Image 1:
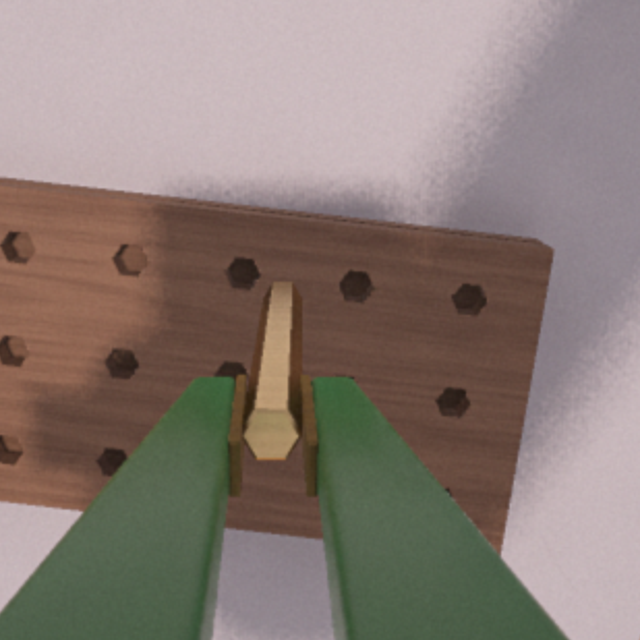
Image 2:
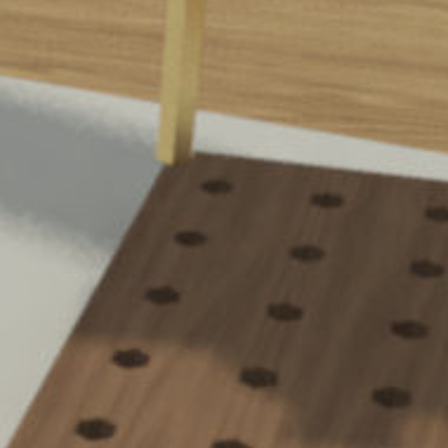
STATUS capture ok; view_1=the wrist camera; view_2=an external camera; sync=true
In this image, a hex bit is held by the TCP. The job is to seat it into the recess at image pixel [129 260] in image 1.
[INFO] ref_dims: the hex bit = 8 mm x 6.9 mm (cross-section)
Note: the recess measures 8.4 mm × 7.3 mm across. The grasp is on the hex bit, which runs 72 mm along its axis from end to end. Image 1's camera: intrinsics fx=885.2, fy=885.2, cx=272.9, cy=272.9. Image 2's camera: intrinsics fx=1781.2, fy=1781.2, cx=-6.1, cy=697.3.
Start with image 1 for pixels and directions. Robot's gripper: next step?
Twist the hex bit 6° clockwise, as seen from its rear end. Shift the hex bit 36 mm left and 3 mm up in the image. Then guide it straight in.
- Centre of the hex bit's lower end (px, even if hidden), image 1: (282, 297)
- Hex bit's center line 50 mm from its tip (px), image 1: (275, 378)
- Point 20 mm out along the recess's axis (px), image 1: (111, 277)
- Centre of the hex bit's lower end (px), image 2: (174, 158)
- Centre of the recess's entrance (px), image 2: (130, 357)
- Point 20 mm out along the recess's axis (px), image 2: (135, 263)
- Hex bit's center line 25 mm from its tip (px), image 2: (184, 34)
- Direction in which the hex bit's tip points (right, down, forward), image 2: [-0.01, 0.75, 0.66]
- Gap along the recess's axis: 25 mm
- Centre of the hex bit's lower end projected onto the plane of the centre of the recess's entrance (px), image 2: (167, 272)
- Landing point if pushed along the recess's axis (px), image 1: (285, 273)
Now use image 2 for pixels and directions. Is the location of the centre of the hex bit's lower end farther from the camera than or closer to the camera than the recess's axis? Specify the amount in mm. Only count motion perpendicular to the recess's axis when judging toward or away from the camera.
Farther, 36 mm
